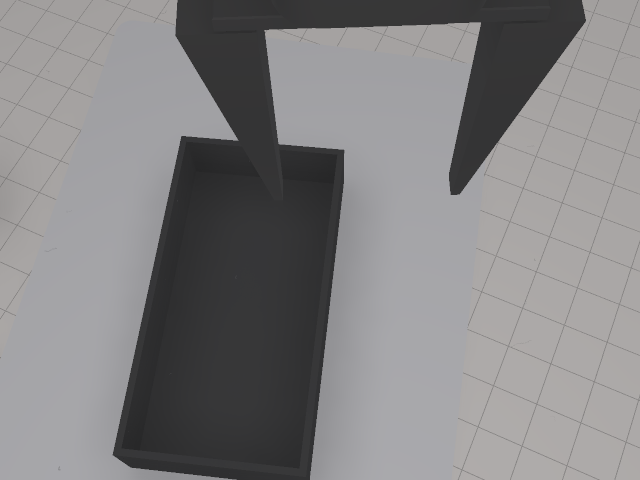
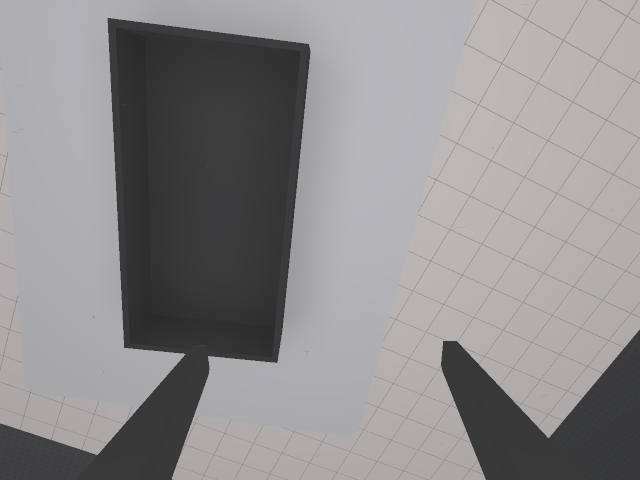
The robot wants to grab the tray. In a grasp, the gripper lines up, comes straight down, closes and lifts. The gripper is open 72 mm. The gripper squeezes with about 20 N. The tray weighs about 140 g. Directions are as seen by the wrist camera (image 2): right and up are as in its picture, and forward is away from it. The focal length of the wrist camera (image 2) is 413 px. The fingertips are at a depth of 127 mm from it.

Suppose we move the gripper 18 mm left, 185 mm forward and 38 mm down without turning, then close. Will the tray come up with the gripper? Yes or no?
No

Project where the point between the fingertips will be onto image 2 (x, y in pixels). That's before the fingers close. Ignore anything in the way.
(297, 336)

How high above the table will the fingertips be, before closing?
13 mm

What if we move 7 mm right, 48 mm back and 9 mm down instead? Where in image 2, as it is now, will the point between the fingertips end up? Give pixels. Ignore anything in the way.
(362, 473)

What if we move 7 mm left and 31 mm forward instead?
(305, 333)

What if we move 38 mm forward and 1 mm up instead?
(323, 324)

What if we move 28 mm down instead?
(324, 445)

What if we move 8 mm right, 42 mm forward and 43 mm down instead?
(344, 431)

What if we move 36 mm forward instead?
(323, 329)

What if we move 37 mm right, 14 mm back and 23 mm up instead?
(459, 285)
